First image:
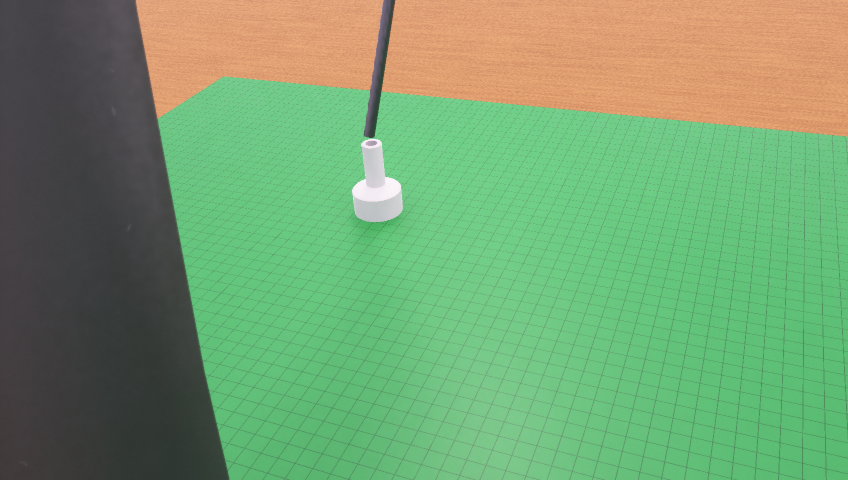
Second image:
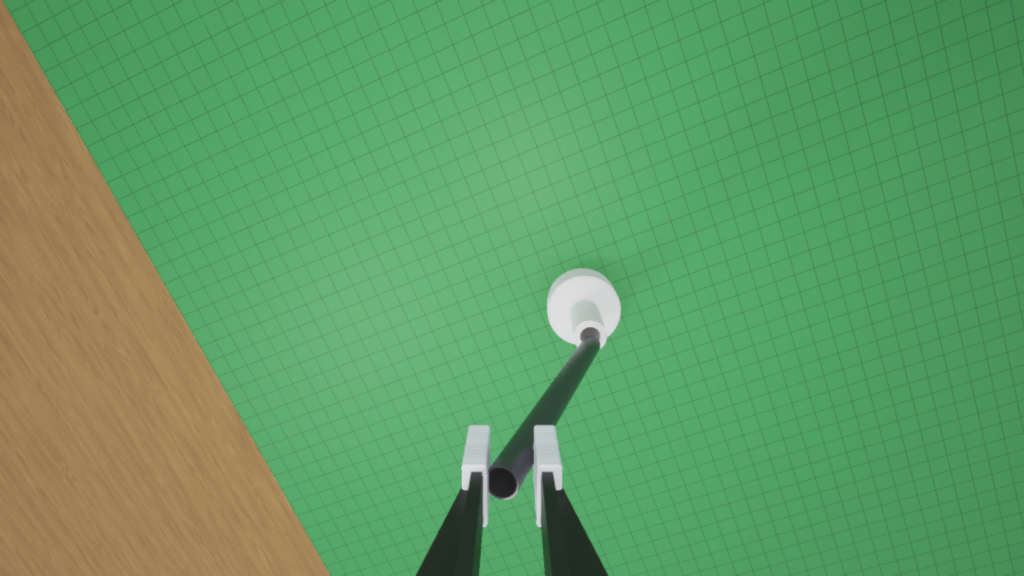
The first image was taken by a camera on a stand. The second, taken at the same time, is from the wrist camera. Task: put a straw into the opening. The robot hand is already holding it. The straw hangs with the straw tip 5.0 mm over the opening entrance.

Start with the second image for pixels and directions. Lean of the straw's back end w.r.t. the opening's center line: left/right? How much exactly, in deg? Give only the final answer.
13° left
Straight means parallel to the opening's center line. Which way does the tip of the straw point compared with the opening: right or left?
Right
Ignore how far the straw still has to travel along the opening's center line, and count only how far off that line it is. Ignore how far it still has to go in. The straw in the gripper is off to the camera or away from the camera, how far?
Away from the camera, 1.6 mm.
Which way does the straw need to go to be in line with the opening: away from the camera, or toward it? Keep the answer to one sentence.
It needs to go toward the camera.
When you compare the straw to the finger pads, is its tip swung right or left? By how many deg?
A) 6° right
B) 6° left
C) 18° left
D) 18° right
D
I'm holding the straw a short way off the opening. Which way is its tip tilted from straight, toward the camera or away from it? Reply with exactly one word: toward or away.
away
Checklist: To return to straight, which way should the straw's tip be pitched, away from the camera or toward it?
The tip should be pitched 8° toward the camera.
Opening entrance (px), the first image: (371, 143)
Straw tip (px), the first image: (369, 135)
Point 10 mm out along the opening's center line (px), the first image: (370, 129)
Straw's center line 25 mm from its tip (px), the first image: (374, 100)
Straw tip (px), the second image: (591, 344)
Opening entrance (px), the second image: (590, 336)
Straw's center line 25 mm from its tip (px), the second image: (579, 362)
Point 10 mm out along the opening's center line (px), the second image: (592, 345)
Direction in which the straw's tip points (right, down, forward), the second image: [0.31, -0.16, 0.94]
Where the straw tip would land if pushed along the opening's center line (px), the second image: (590, 340)
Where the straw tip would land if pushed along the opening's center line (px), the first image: (369, 142)
